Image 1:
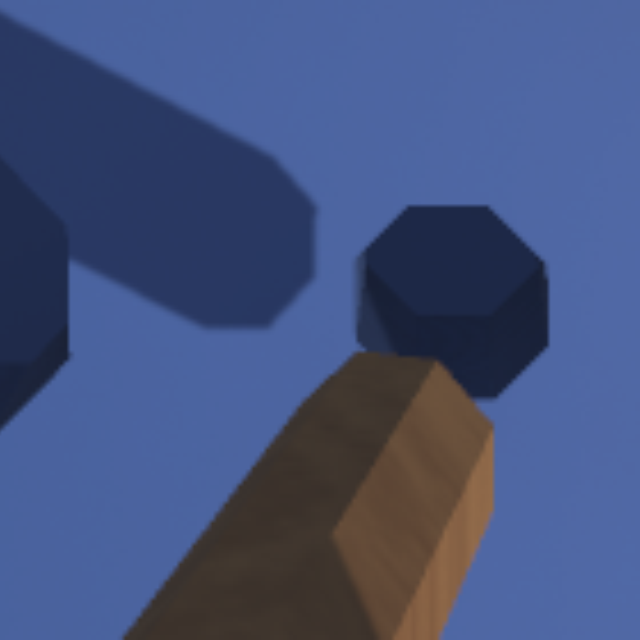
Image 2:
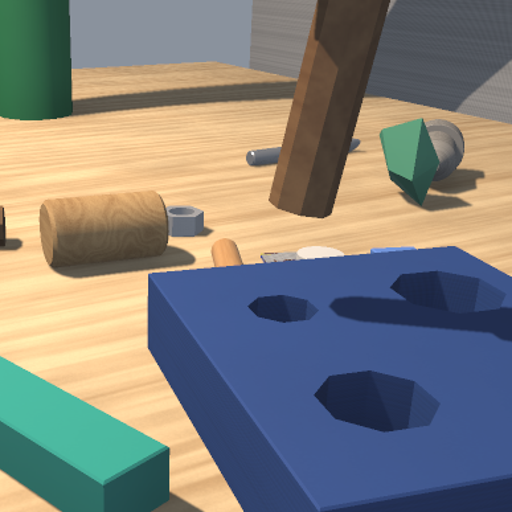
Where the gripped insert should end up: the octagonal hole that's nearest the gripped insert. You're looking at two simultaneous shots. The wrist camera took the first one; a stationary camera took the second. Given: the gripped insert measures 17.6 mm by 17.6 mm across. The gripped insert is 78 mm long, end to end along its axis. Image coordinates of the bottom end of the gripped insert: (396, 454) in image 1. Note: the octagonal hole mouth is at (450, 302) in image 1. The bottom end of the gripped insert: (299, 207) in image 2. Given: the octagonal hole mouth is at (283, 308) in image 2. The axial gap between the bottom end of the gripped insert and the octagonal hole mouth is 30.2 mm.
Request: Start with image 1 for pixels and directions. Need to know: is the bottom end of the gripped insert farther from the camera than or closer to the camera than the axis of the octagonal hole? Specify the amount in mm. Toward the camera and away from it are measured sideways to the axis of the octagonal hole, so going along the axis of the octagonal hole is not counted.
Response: Farther, 4.5 mm
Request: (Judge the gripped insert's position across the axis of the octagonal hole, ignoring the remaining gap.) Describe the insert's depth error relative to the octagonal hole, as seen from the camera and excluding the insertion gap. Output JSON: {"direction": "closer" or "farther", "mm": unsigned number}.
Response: {"direction": "farther", "mm": 4.5}
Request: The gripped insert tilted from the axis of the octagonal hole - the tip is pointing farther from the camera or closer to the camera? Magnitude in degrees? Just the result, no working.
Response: Farther, 1.6 deg
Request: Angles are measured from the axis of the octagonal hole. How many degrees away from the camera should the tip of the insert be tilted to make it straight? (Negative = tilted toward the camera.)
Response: -1.6°
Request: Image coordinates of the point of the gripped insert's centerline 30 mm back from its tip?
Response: (319, 587)
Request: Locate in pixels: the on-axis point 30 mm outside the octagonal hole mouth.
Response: (451, 408)
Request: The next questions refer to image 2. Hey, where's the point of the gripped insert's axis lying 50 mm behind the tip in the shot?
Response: (344, 34)
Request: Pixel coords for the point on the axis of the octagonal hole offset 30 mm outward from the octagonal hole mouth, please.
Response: (289, 213)
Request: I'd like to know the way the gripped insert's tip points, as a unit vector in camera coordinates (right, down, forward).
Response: [-0.19, 0.91, 0.37]
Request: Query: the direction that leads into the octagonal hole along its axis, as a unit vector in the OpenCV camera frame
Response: [-0.01, 0.92, 0.39]
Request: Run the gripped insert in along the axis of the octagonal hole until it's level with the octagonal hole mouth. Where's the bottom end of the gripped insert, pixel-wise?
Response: (292, 301)
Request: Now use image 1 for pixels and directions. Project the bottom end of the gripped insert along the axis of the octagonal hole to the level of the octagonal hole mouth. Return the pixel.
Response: (403, 341)
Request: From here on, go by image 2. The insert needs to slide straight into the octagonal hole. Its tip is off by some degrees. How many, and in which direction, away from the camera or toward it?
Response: 2.3 degrees, toward the camera.
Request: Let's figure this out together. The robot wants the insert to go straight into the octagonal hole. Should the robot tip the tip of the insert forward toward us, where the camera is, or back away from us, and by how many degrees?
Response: Back away from us, 2.3 degrees.
